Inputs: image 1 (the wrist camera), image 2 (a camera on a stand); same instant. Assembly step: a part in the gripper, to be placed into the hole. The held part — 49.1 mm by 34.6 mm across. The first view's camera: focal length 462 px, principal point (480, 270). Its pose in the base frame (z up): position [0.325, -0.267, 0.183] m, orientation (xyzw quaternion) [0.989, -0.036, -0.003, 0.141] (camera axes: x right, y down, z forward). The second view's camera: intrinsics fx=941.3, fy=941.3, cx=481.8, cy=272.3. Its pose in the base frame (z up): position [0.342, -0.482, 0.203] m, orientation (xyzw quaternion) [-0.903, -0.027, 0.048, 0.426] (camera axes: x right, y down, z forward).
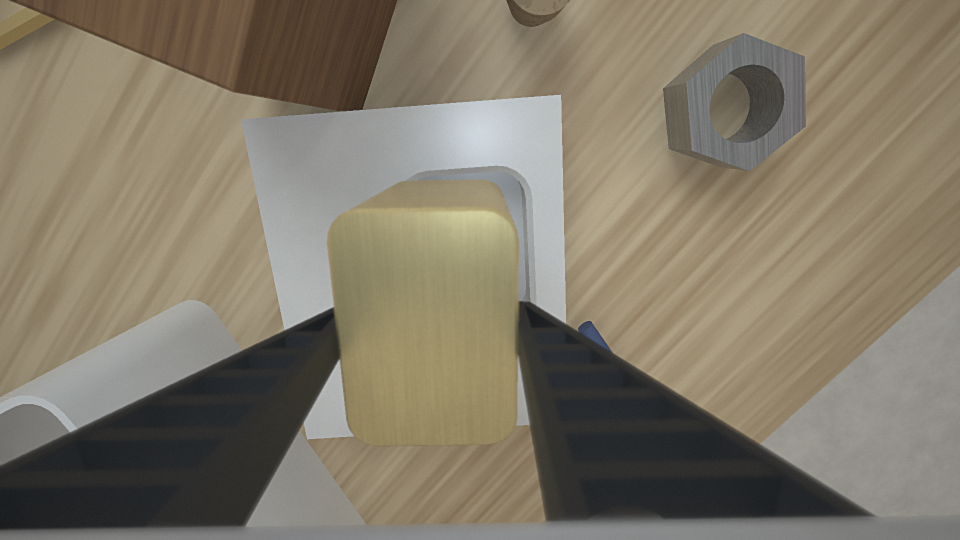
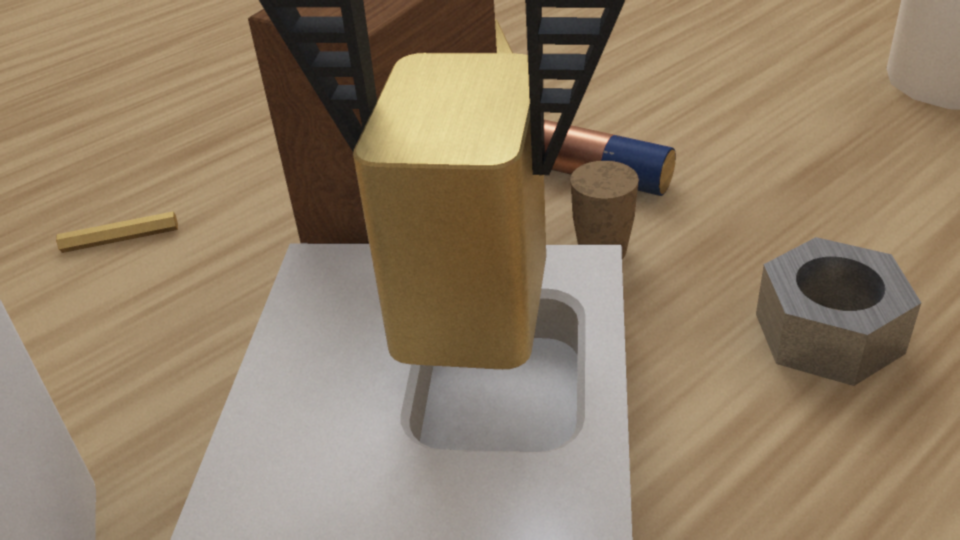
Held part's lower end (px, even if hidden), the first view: (447, 260)
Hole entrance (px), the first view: (468, 256)
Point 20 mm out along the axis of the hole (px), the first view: (467, 273)
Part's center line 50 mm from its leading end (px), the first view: (430, 324)
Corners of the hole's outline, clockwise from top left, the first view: (399, 179), (525, 169), (532, 327), (417, 334)
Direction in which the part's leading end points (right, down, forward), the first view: [0.00, -0.28, 0.96]
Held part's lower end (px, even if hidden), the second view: (471, 300)
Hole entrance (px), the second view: (497, 362)
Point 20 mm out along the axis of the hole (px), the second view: (493, 305)
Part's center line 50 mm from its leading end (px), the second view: (454, 128)
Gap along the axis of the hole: 18 mm
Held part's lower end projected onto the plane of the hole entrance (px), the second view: (476, 351)
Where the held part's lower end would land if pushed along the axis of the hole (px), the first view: (450, 247)
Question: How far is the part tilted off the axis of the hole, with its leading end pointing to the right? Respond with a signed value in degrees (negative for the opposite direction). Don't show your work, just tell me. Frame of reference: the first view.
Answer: 0.2
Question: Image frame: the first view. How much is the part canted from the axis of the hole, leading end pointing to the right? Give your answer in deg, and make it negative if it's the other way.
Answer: 0.2
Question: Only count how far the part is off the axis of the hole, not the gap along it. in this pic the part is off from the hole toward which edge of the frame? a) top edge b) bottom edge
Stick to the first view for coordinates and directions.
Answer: a
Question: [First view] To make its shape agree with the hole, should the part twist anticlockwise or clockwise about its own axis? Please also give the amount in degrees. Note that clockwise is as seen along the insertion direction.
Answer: Anticlockwise, 3.3°
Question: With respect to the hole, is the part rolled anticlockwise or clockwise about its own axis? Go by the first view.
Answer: Clockwise
